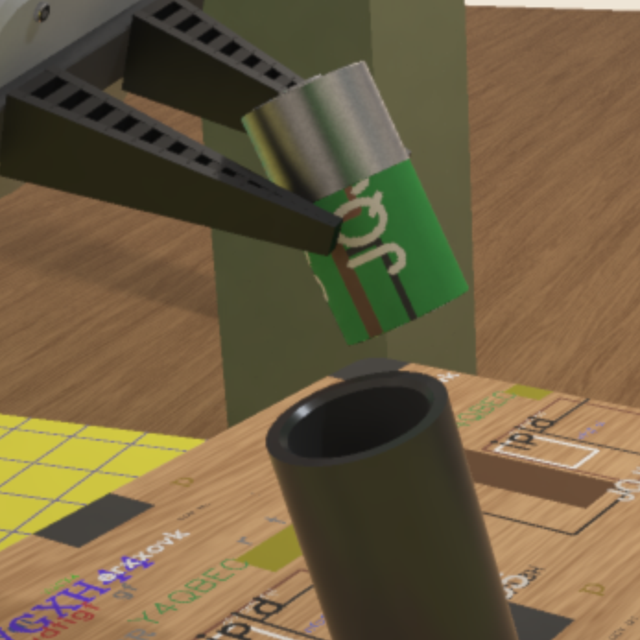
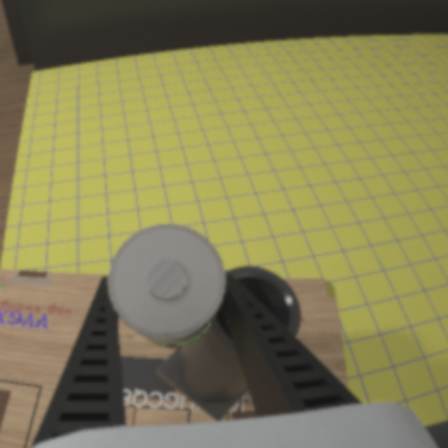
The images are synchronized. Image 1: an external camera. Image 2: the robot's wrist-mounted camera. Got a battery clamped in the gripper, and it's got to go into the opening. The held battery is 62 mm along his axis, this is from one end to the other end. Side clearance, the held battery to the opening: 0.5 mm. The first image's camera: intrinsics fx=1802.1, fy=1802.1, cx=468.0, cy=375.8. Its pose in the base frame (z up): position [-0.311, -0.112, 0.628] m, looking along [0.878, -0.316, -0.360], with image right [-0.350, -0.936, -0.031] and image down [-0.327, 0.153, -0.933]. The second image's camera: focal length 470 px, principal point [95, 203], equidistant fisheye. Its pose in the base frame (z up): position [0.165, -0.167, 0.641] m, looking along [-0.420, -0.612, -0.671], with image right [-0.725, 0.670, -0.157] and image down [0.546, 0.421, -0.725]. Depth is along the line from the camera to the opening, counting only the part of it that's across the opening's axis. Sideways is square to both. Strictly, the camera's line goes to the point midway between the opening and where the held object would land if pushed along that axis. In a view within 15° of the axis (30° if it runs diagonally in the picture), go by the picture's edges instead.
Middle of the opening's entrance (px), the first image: [356, 416]
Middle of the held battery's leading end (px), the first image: [408, 317]
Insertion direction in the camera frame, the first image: [0.24, 0.87, 0.42]
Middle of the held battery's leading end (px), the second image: [173, 307]
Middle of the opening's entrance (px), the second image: [254, 309]
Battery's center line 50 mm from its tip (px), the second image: [168, 286]
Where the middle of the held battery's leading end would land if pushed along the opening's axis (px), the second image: [171, 314]
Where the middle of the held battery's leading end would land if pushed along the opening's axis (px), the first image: [415, 341]
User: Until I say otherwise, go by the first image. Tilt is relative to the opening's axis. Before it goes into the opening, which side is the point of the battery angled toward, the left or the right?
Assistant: It's angled toward the right.
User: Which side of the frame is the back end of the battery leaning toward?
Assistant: Left
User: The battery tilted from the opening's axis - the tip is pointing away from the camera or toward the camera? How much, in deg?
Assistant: Toward, 19°
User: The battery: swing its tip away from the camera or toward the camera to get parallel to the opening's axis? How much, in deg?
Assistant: Away, 19°
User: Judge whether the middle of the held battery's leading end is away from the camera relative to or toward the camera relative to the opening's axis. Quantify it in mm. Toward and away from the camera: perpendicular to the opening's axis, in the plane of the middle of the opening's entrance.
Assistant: Away, 31.7 mm
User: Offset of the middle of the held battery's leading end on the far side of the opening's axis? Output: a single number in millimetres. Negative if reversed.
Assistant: 31.7
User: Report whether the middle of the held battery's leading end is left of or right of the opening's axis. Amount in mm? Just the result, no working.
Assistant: Right, 18.7 mm
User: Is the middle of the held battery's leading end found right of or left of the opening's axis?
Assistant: Right
